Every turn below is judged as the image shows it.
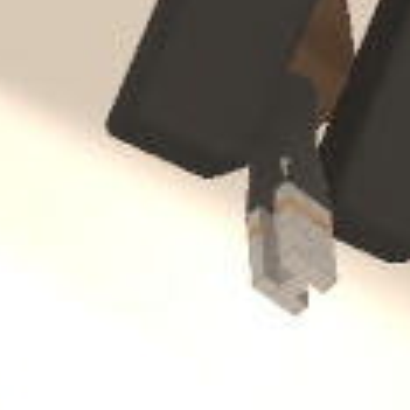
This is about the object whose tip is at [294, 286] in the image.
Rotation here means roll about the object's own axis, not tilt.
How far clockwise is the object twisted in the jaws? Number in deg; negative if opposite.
+15
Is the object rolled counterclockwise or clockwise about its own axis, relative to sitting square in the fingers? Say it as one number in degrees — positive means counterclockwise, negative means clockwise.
-15
